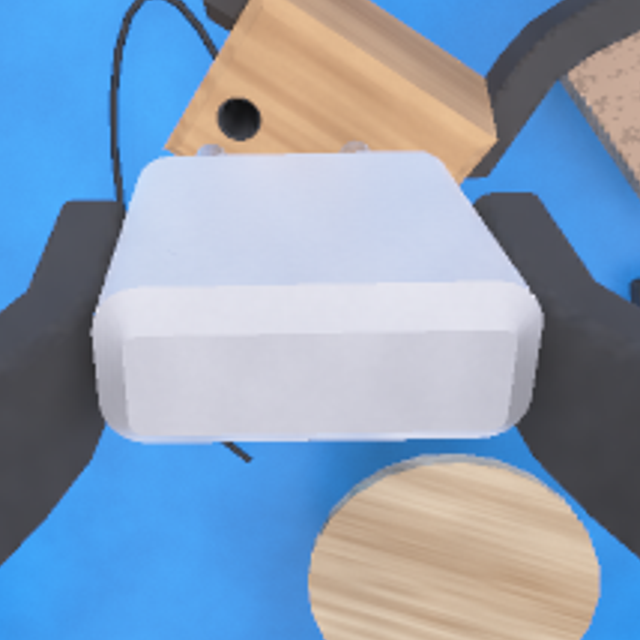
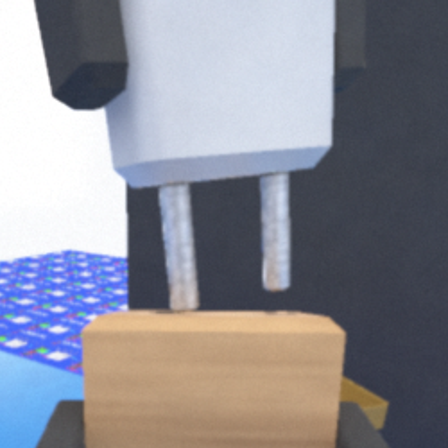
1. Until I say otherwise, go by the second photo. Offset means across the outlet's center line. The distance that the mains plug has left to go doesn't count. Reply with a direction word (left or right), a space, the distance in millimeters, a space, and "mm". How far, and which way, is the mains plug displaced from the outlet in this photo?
right 2.0 mm
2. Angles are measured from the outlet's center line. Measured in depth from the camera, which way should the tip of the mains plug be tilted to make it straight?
Toward the camera
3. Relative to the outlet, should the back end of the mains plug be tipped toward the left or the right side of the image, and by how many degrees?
Toward the right side, 5.5 degrees
